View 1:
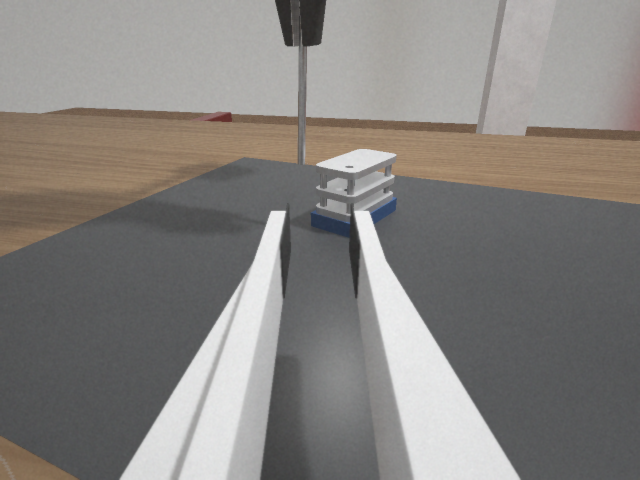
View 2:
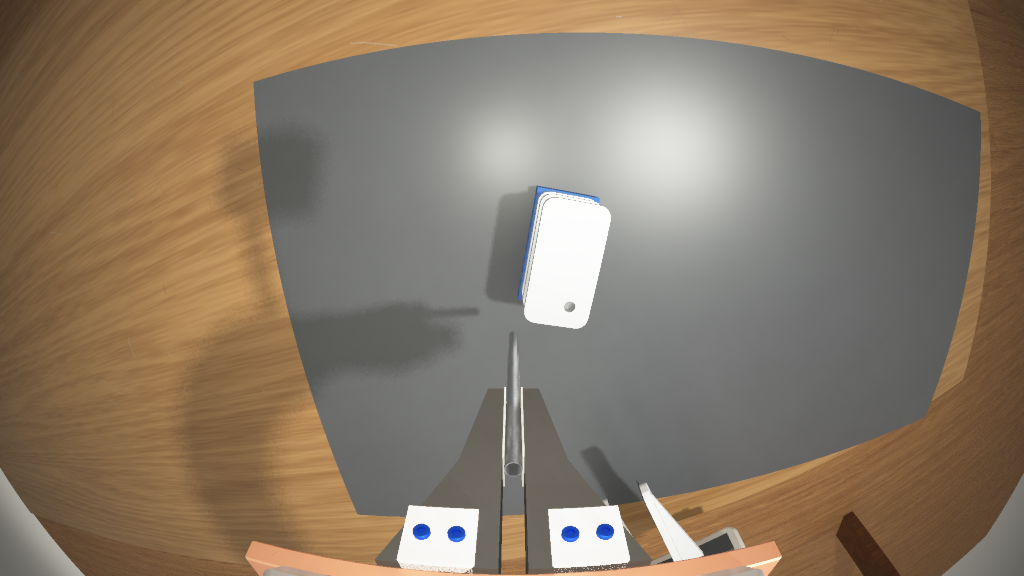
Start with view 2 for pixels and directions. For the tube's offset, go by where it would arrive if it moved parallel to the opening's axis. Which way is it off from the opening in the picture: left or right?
Left

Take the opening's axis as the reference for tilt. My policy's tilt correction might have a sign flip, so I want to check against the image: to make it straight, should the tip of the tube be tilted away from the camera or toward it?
The tip should be tilted toward the camera.

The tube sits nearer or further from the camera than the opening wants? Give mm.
Further, 9 mm.
